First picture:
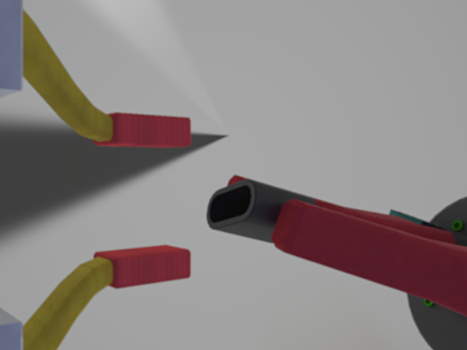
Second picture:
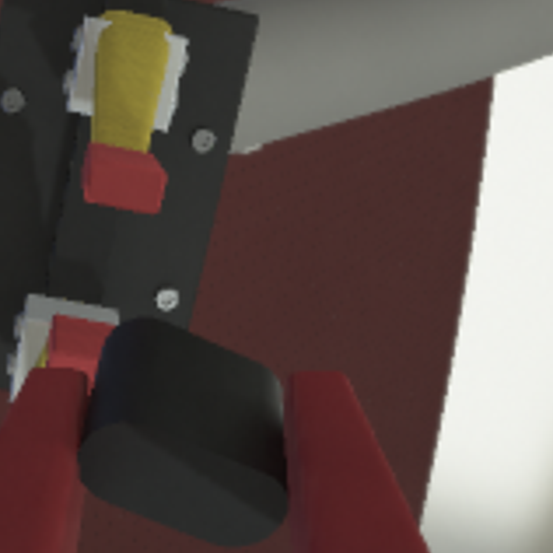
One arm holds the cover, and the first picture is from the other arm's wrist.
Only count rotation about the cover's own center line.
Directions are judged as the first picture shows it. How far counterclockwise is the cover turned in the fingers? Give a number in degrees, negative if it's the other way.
26
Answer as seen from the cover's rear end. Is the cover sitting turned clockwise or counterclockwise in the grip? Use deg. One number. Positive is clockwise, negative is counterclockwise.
26
